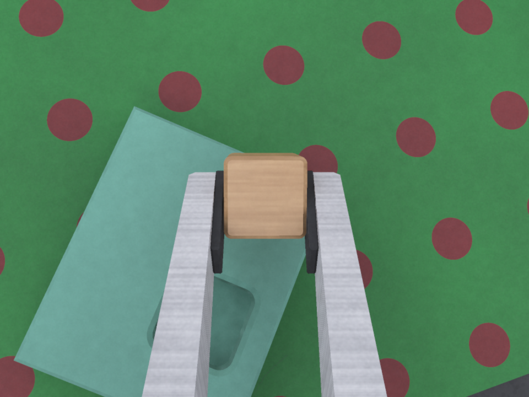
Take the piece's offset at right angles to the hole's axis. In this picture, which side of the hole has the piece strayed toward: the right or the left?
It has strayed toward the right.

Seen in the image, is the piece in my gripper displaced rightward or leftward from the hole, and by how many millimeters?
Rightward, 14.3 mm

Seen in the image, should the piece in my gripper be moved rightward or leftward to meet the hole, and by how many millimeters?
Leftward, 14.3 mm

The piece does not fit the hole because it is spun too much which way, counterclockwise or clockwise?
counterclockwise

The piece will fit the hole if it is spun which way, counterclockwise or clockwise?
clockwise

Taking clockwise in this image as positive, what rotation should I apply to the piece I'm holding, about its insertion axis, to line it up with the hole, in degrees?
+23.0°

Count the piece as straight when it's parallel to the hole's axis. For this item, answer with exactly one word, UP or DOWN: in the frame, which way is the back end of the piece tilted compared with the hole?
DOWN

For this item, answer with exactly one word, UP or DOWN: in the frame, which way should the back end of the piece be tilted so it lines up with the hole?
UP

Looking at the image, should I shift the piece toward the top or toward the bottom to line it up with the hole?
Shift it toward the bottom of the image.

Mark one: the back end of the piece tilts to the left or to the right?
left

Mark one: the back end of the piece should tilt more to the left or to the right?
right

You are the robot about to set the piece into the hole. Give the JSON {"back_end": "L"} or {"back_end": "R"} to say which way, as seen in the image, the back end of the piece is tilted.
{"back_end": "L"}
